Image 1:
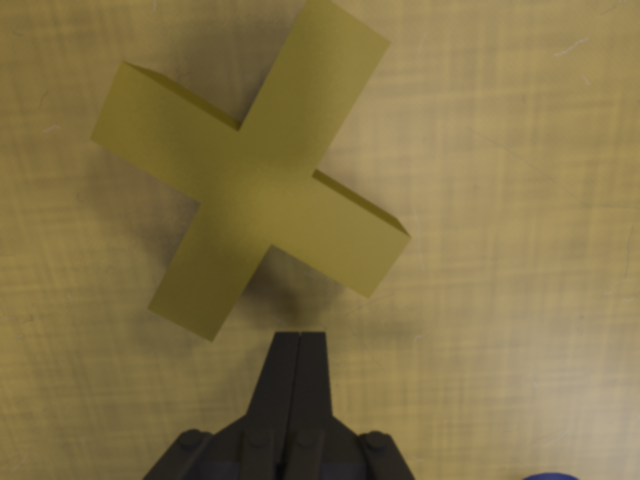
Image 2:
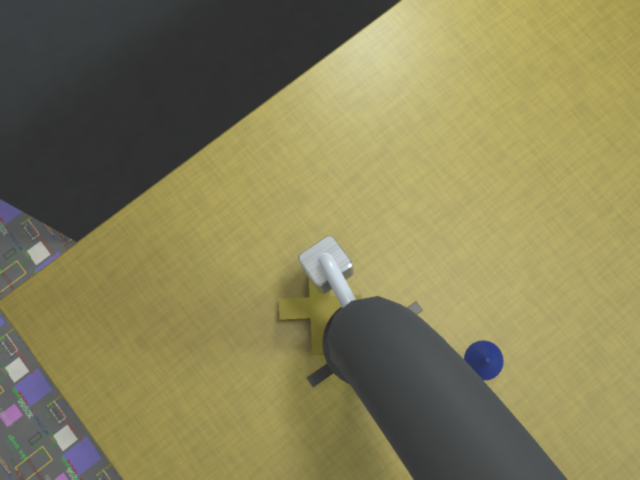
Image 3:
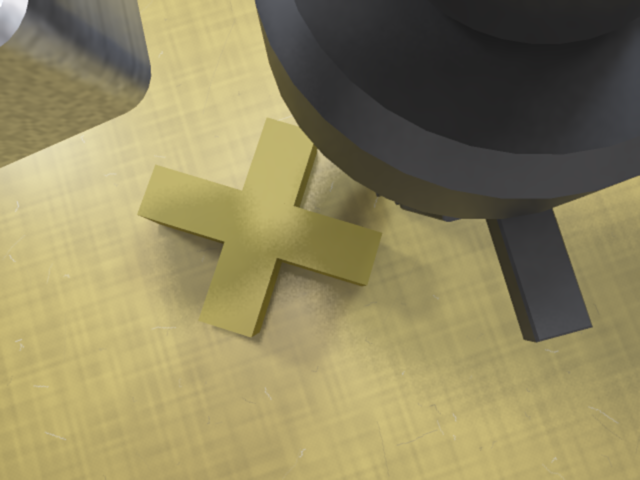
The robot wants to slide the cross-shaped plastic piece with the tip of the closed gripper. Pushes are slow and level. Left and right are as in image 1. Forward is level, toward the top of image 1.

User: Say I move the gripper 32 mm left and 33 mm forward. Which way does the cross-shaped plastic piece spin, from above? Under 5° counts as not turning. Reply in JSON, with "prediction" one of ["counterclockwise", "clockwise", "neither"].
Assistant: {"prediction": "clockwise"}
